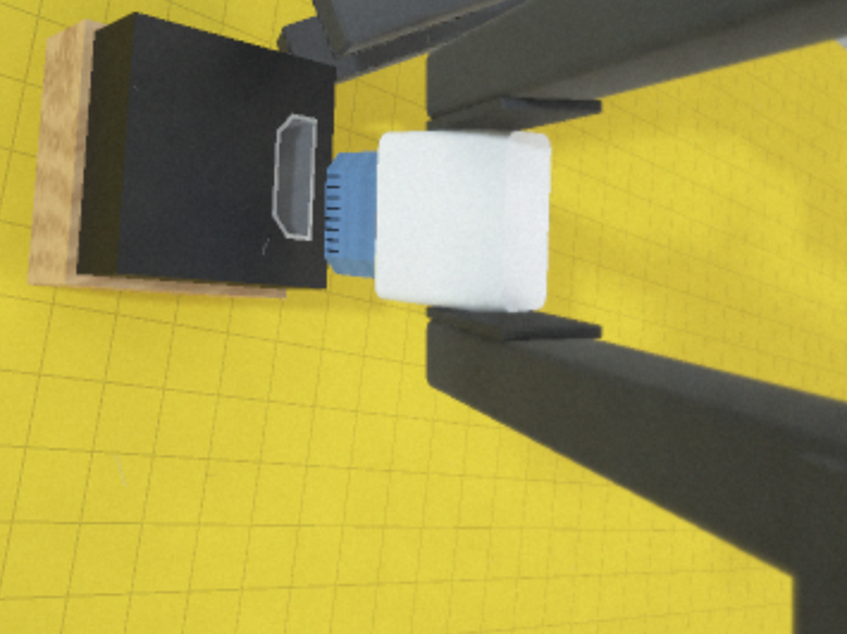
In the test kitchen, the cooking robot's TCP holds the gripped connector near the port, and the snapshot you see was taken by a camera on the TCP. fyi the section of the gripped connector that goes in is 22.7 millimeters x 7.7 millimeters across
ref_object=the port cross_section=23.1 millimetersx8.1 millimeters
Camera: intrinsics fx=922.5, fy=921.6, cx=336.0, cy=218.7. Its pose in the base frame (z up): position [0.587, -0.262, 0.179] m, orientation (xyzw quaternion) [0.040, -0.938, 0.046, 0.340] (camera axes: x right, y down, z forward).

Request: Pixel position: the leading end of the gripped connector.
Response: (339, 213)

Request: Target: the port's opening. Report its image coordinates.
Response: (294, 176)

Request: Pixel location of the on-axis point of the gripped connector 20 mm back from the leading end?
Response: (420, 217)

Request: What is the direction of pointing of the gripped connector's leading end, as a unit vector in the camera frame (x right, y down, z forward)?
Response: [-0.69, -0.04, 0.73]

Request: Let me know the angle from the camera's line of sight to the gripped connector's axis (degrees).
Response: 44

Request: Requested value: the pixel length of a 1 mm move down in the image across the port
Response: 5.1

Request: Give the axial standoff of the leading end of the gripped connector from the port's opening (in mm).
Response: 13

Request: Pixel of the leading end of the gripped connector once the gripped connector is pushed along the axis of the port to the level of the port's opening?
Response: (297, 217)

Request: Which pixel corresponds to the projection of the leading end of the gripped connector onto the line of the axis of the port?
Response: (336, 169)

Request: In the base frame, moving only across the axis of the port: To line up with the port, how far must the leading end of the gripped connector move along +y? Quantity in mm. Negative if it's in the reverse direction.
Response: -8

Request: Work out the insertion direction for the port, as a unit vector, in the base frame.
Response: [0.00, 0.00, -1.00]

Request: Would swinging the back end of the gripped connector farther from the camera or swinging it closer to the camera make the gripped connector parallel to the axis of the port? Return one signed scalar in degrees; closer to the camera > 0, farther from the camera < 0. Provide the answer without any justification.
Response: 3

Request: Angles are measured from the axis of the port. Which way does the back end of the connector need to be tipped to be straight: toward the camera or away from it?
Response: The back end needs to be tipped toward the camera.

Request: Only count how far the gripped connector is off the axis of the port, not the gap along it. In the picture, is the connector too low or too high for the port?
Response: It's too low in the picture.

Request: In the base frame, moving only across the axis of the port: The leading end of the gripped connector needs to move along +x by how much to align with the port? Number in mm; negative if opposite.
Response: 1

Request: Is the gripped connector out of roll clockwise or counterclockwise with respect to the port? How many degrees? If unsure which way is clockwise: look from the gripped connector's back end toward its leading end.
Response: 6 deg counterclockwise

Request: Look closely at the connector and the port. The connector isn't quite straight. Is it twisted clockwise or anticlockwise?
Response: anticlockwise

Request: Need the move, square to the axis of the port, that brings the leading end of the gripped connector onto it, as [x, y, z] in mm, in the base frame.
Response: [1.2, -8.1, 0.0]

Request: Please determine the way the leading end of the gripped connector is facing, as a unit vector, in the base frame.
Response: [0.07, -0.09, -0.99]

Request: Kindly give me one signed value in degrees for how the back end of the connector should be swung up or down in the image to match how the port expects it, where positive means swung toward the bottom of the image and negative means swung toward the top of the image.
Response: -6°

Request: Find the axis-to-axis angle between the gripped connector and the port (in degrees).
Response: 6
